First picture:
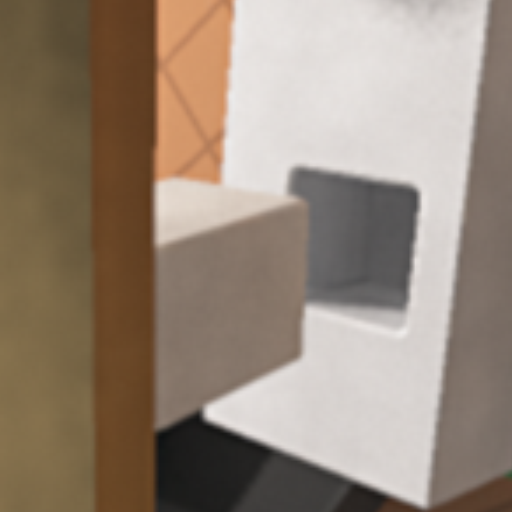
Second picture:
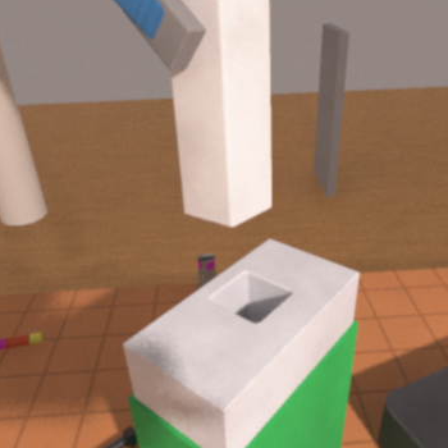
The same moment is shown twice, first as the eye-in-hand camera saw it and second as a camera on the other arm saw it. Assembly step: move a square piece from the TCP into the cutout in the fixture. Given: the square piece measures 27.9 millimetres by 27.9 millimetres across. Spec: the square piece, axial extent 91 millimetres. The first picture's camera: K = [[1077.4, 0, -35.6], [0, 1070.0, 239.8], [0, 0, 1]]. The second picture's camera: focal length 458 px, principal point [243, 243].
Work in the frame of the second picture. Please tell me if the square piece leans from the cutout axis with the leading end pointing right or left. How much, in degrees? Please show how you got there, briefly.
Leading end at [228, 211]
50 mm back along its center line: [221, 92]
If it were straight, that would be at [222, 94]
The difference has a component of 1.3 px left
At about 2.6 px/mm, that's 1.3 / 2.6 = 0.5 mm
Its rear end leans asin(0.5 / 50) = 1° that way, so its leading end points right
So: Right, 1 degree
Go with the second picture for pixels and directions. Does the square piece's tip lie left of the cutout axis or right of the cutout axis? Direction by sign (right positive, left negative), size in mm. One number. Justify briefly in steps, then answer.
Leading end at [228, 211], cutout at [251, 294]
Gap along the axis ≈ 44.4 mm
Pushed straight in, it lands at [232, 292]
Its miss has a component of 18.7 px left
Scale that way ≈ 2.06 px/mm
Offset = 18.7 / 2.06 = 9.1 mm
So: -9.1
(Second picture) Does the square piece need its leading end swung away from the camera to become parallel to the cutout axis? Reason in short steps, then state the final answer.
If it were straight, the square piece would be seen about 62° from end-on
It's seen about 69° from end-on
Its rear end leans 69 - 62 = 7° away from the camera, so its leading end points toward the camera
So: Yes
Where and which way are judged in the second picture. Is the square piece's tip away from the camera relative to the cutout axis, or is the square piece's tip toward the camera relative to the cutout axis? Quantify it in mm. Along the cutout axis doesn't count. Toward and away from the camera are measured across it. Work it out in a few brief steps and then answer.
The second picture: leading end at [228, 211], cutout at [251, 294]
The first picture: leading end at [237, 265], cutout at [345, 248]
Let g be the gap along the axis, d the offset away from the second picture's camera, and s the offset to the right in the second picture
s ≈ -9.1 mm
In the second picture it looks 36.3 mm out along the axis: 0.79 g + 0.62 d + 0.02 s = 36.3
In the first picture it looks -0.6 mm across the axis (down is positive): 0.94 d + 0.33 s = -0.6
Solving: g = 44.2 mm, d = 2.6 mm
So: Away, 2.6 mm
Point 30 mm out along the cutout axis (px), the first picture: [249, 266]
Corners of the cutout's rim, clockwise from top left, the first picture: [291, 168], [419, 188], [403, 334], [280, 300]
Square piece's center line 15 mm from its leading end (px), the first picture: [182, 285]
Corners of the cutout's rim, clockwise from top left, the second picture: [208, 298], [246, 270], [293, 291], [257, 323]
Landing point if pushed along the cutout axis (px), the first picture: [385, 237]
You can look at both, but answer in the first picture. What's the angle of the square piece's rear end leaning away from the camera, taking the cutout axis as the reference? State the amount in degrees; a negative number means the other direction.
-3
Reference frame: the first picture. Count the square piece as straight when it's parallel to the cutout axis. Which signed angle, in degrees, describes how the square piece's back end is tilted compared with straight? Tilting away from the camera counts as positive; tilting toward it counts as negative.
-3°
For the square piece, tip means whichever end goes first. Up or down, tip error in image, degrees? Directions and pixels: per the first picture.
Up 6°
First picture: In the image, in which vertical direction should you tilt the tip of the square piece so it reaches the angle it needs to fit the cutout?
Down
